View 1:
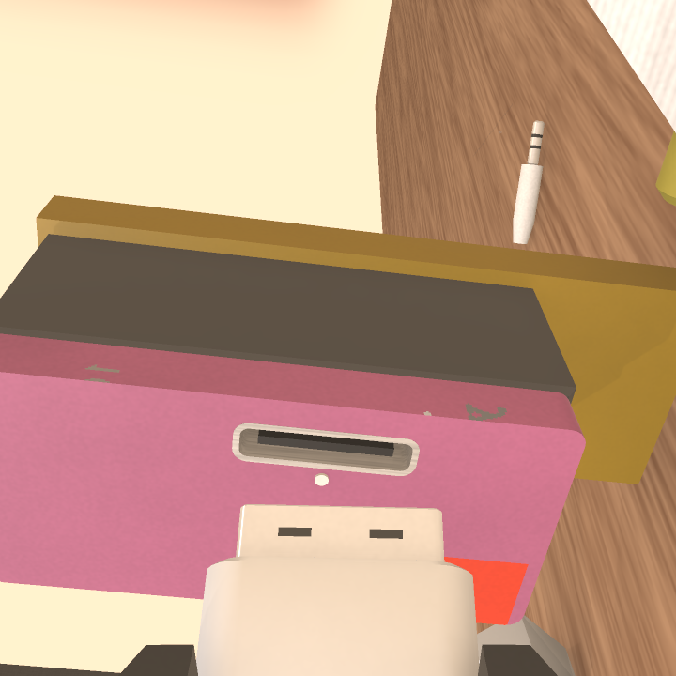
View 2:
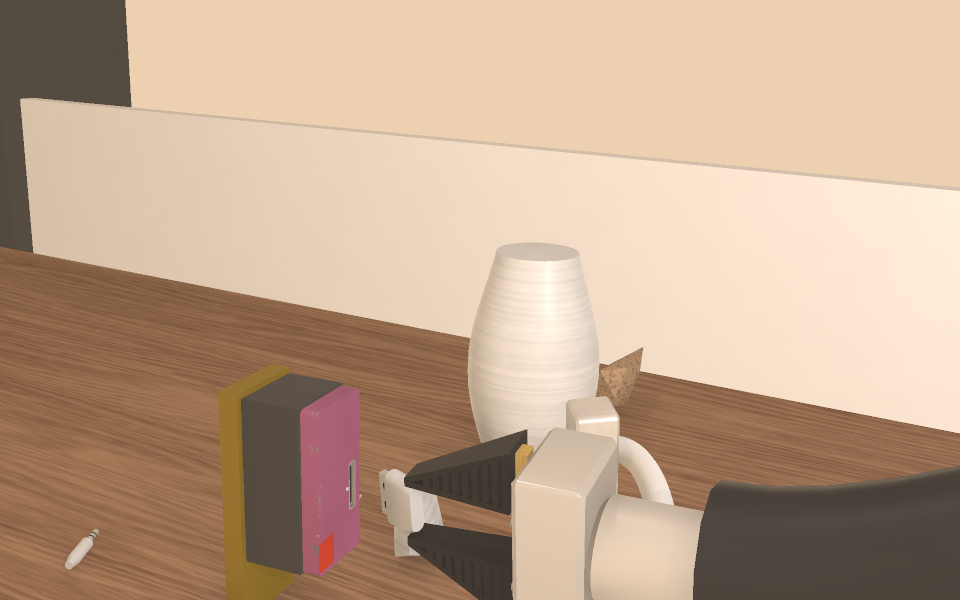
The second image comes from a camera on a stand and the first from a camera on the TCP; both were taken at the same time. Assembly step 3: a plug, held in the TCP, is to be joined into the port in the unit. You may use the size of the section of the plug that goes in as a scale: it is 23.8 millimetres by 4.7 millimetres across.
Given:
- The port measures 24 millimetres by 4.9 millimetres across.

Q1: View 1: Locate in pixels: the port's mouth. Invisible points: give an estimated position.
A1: (325, 450)
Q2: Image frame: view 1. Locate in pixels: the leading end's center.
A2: (341, 513)
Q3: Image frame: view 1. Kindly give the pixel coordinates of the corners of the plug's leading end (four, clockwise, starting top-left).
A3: (239, 503), (442, 507), (438, 522), (243, 518)
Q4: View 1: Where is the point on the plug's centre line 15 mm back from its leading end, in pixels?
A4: (337, 642)
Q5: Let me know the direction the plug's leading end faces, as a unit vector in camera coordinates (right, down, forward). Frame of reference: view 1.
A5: [0.03, -0.82, 0.57]
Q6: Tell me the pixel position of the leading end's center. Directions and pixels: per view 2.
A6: (384, 490)
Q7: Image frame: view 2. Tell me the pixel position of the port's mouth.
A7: (352, 484)
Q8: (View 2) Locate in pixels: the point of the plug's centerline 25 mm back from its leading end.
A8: (416, 509)
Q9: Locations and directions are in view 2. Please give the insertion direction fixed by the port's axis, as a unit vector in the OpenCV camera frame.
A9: [-0.92, -0.13, 0.37]
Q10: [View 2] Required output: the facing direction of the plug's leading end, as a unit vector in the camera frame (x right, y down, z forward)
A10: [-0.68, -0.24, 0.69]
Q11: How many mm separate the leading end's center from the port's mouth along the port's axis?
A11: 16.1 mm
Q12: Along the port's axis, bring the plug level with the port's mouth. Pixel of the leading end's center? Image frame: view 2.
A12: (355, 484)
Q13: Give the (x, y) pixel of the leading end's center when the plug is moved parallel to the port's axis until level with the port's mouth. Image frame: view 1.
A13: (340, 430)
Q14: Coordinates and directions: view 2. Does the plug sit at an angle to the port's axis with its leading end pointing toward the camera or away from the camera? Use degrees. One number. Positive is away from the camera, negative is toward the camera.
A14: 21
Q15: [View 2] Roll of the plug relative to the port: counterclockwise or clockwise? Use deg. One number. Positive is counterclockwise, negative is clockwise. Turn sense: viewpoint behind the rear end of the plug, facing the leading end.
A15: 7
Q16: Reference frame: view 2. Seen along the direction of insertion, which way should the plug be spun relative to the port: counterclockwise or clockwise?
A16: It should be spun clockwise.
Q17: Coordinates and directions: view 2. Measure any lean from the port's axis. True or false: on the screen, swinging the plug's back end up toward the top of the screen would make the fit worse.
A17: False
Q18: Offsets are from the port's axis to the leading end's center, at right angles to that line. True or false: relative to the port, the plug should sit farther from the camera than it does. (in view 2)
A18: False
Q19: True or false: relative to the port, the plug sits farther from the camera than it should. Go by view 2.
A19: True
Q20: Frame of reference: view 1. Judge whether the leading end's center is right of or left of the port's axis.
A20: right
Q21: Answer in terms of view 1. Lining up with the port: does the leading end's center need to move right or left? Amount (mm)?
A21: left, 2.0 mm
